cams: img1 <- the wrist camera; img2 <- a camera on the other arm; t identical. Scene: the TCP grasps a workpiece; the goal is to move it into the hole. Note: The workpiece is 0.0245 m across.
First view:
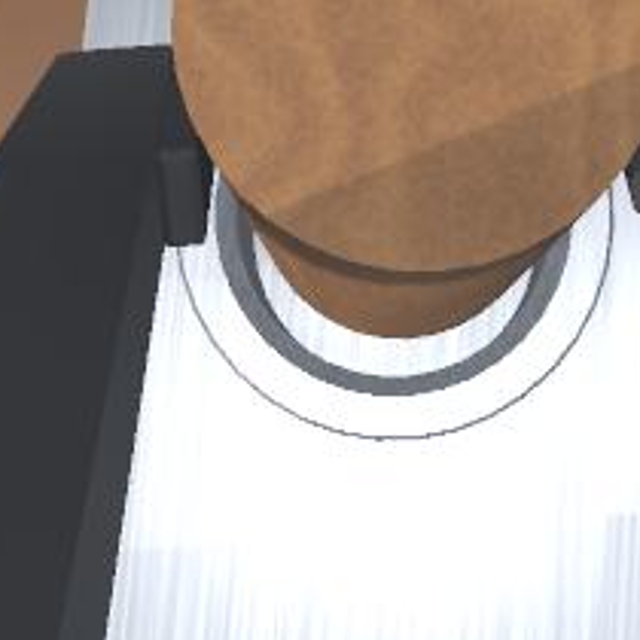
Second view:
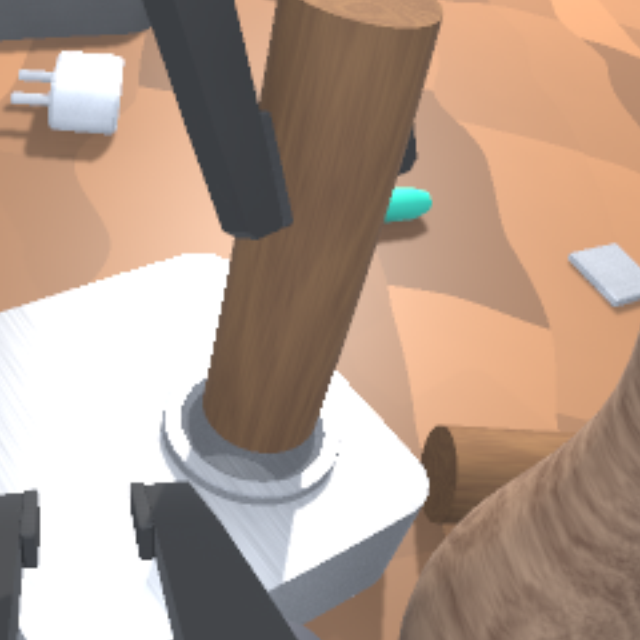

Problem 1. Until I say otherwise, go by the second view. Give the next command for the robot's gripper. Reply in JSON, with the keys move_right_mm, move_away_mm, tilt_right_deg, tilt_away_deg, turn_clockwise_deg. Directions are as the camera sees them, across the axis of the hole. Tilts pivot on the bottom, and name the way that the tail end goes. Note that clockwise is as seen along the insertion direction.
{"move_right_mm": -0.5, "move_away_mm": 1.0, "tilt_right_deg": 0, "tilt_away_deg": 1, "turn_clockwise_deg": 0}
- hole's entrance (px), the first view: (393, 210)
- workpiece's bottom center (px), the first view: (399, 192)
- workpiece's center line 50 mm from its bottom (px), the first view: (408, 121)
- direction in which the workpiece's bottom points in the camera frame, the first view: [-0.01, 0.29, 0.96]
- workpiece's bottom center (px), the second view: (260, 407)
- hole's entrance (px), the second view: (253, 422)
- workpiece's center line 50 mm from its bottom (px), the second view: (311, 214)
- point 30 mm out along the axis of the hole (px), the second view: (282, 320)
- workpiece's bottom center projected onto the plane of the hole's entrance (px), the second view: (254, 426)
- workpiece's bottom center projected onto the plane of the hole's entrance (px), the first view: (399, 199)
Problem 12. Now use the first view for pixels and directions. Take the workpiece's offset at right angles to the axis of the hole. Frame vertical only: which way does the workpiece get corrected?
Toward the bottom
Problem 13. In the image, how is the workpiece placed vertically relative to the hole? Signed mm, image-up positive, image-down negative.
+1 mm
